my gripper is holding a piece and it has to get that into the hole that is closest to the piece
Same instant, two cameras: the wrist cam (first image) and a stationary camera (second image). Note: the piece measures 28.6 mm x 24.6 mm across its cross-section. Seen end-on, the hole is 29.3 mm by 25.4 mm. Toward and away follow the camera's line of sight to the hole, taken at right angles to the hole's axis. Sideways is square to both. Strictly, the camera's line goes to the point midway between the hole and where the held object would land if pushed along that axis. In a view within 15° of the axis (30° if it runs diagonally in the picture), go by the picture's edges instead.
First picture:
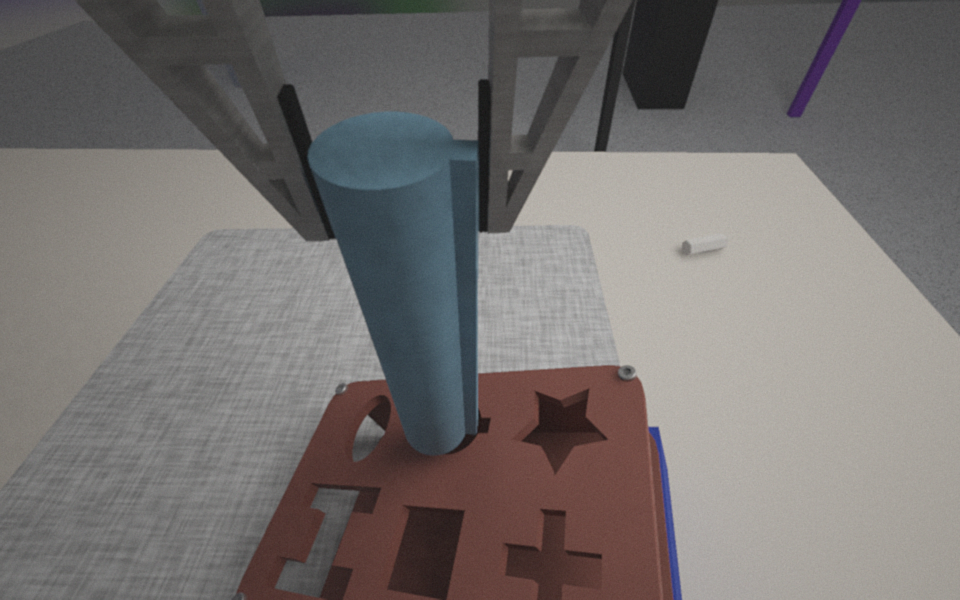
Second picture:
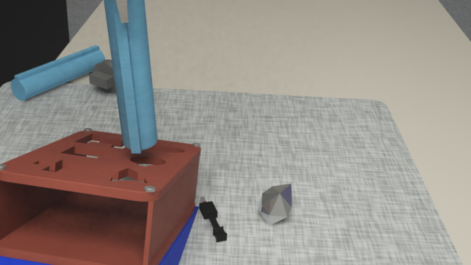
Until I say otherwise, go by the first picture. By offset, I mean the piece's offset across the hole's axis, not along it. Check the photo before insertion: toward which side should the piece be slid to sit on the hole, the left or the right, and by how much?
The right, 5 mm

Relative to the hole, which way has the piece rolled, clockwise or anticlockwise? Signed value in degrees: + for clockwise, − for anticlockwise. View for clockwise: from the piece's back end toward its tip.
-7

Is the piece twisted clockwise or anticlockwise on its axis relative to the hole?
anticlockwise

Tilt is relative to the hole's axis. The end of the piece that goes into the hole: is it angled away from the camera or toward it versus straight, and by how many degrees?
Away from the camera, 21°

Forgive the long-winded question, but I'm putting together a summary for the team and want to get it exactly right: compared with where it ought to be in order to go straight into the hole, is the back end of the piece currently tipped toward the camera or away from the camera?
Toward

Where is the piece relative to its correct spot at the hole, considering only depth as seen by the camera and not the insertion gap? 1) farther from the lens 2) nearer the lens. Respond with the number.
2

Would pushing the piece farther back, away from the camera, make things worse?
No

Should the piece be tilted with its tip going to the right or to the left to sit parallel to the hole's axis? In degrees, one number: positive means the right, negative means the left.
12

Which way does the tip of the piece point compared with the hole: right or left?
Left
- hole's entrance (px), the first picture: [453, 425]
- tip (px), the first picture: [435, 423]
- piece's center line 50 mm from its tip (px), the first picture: [422, 356]
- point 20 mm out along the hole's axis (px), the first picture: [432, 400]
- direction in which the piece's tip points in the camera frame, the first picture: [-0.01, 0.63, 0.77]
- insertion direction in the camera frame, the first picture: [0.38, 0.68, 0.63]
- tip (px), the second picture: [140, 140]
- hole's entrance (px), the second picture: [147, 160]
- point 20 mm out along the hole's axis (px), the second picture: [150, 133]
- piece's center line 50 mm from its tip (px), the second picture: [133, 77]
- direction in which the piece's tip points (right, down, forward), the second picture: [0.01, 0.84, 0.54]
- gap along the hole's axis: 14 mm
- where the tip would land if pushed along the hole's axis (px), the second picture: [138, 159]
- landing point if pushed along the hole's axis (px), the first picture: [450, 440]

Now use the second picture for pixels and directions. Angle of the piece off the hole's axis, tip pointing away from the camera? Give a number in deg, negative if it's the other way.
22

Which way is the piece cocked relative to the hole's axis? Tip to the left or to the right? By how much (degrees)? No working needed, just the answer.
right, 9 deg
